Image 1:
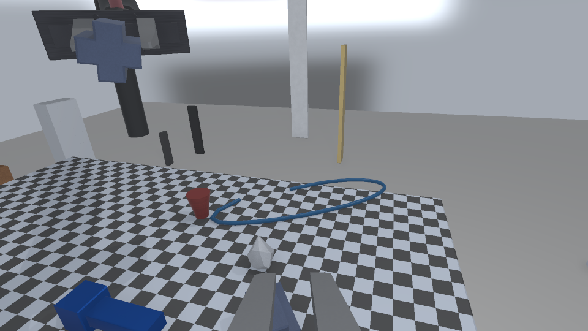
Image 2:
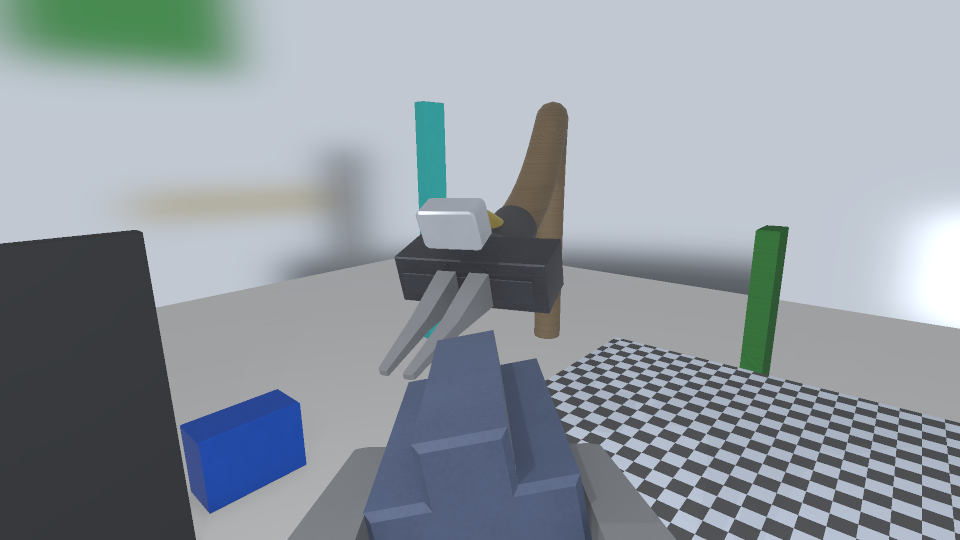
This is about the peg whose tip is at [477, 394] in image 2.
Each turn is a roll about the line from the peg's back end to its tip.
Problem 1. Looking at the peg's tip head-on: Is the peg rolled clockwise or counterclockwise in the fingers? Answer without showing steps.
Clockwise
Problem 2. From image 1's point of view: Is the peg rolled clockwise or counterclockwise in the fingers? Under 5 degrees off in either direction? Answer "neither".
Clockwise
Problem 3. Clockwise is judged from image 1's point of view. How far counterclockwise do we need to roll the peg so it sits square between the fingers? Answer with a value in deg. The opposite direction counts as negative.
10
